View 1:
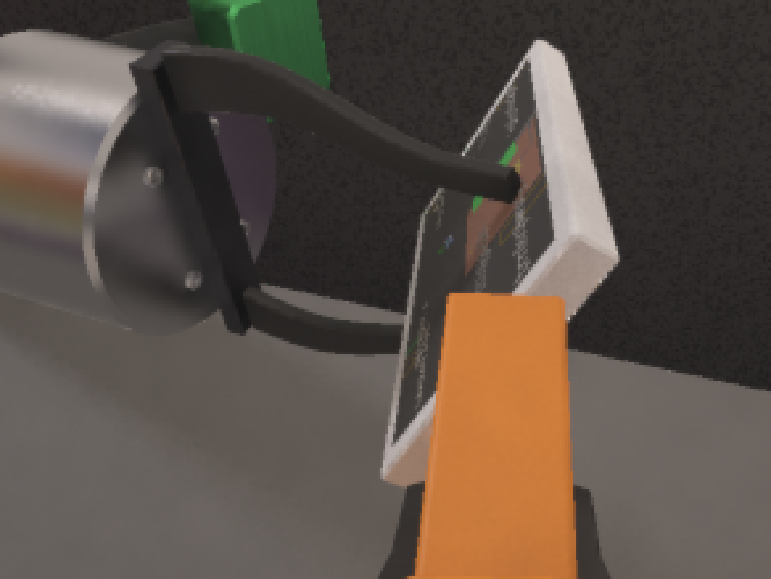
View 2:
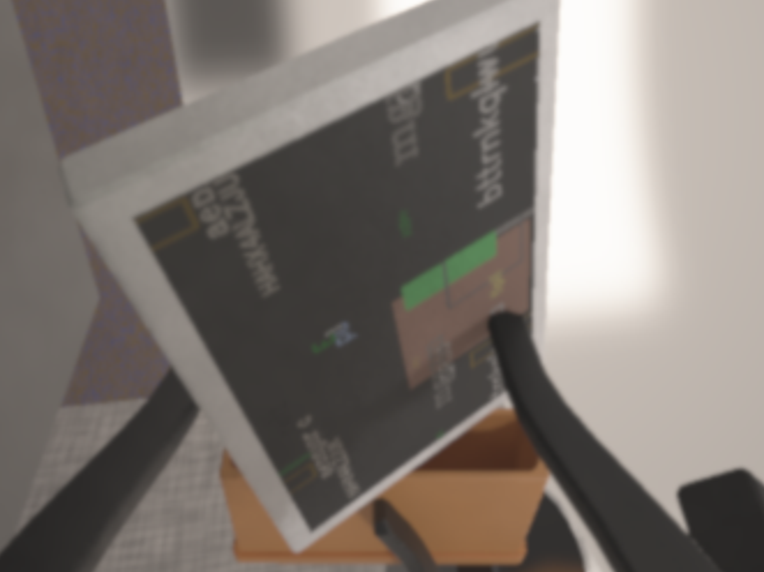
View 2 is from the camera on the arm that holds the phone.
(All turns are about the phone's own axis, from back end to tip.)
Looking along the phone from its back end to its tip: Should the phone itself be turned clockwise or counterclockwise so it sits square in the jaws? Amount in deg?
Clockwise, 31 deg

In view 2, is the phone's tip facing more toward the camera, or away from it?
Away

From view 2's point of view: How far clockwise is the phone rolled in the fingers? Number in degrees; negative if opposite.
-31

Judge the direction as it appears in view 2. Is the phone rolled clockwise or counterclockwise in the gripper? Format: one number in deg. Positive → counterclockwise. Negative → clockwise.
31

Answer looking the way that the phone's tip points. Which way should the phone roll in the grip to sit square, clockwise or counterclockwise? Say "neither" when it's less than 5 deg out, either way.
Clockwise
